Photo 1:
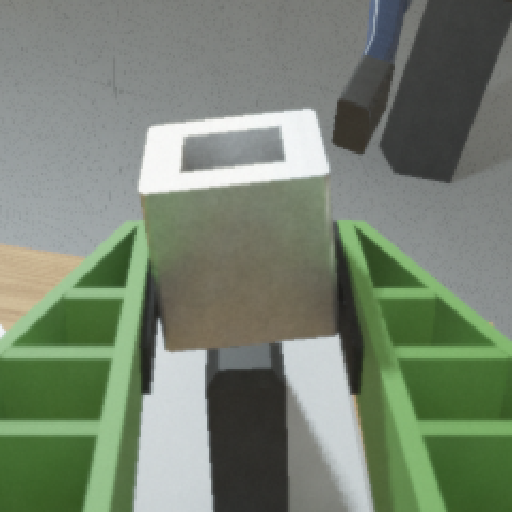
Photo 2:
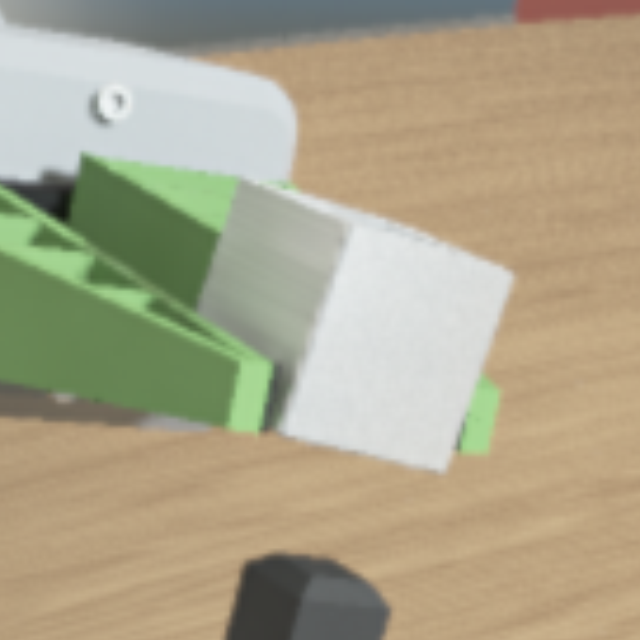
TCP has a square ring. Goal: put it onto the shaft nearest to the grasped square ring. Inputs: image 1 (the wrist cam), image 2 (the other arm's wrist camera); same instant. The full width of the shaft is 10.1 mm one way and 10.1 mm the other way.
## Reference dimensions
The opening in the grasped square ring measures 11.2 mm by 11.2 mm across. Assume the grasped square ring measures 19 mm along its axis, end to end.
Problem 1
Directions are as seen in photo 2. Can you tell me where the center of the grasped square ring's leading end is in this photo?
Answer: [309, 423]

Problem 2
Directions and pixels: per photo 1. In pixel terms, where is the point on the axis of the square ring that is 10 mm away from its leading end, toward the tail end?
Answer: [241, 224]

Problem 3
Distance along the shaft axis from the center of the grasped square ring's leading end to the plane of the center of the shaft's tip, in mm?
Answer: 12 mm

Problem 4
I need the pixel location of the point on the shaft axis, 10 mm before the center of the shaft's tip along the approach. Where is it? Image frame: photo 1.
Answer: [241, 285]

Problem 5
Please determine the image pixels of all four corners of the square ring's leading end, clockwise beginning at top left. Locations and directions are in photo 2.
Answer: [171, 372], [335, 411], [448, 476], [279, 436]

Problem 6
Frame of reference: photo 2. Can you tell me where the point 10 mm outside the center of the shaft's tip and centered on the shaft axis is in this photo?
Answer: [351, 461]

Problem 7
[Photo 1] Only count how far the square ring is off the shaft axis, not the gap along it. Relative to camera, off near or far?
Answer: Near

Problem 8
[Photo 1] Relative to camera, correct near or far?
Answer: Far

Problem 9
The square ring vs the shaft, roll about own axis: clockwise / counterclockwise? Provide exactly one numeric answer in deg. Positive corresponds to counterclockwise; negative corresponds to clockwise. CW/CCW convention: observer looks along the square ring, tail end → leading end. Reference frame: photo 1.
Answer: 0.0

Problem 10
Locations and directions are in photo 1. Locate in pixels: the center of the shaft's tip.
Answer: [244, 353]

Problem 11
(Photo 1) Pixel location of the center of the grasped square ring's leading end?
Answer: [250, 301]

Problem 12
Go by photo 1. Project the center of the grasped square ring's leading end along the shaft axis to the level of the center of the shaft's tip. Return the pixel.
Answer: [253, 383]

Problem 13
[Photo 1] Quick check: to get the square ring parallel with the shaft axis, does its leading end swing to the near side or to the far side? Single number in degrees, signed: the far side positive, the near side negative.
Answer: 1.6

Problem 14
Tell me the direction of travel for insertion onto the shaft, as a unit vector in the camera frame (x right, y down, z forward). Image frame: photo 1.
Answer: [0.05, 0.89, 0.45]

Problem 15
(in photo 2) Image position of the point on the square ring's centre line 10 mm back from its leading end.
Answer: [344, 320]

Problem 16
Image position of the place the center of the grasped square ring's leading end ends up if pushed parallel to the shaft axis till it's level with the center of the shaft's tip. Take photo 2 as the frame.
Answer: [277, 543]

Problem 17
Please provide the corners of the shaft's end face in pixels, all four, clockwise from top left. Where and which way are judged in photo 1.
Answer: [218, 340], [268, 338], [271, 367], [218, 369]

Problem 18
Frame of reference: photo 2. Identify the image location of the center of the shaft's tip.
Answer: [322, 566]
